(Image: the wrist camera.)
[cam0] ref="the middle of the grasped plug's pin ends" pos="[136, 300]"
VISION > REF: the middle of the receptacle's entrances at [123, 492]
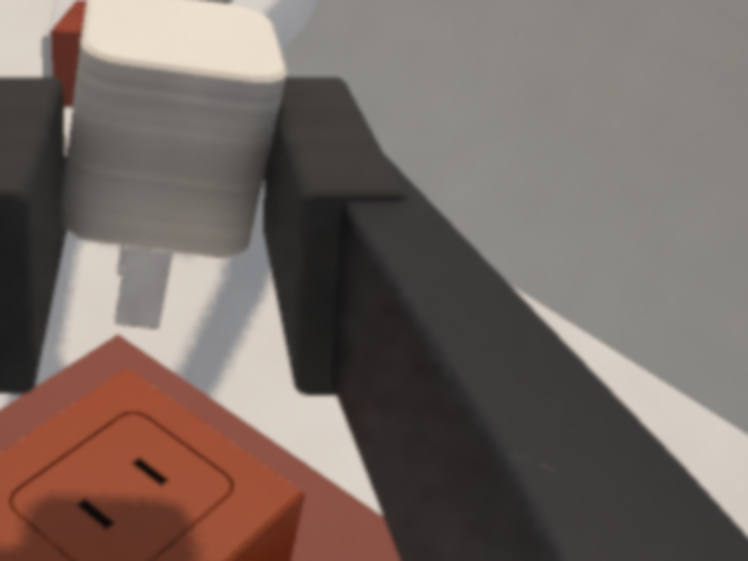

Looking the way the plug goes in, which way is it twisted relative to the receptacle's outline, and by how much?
Counterclockwise, 42°

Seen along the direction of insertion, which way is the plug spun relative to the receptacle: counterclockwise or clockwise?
It's spun counterclockwise.

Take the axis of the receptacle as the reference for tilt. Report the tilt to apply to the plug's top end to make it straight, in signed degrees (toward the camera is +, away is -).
+6°

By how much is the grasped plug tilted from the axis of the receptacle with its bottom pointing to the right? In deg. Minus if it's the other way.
-4

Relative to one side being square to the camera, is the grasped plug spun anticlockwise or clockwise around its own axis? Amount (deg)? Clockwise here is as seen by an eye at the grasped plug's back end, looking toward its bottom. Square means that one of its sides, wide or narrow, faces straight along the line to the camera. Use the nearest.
5° anticlockwise

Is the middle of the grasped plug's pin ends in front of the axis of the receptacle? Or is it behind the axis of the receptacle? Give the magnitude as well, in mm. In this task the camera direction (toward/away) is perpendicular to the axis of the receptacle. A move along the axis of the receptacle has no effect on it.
1 mm behind

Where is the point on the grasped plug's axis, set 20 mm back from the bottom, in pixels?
[157, 178]

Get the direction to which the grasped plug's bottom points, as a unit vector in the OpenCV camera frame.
[-0.15, 0.89, 0.42]

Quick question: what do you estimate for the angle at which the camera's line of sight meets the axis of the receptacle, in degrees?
42

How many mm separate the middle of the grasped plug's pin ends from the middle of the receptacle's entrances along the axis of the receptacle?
39 mm

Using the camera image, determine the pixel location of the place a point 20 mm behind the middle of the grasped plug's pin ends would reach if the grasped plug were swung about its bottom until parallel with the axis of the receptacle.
[147, 184]

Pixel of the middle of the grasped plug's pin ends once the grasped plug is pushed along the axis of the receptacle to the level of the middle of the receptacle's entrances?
[119, 489]

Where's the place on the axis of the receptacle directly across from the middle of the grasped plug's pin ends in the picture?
[141, 303]
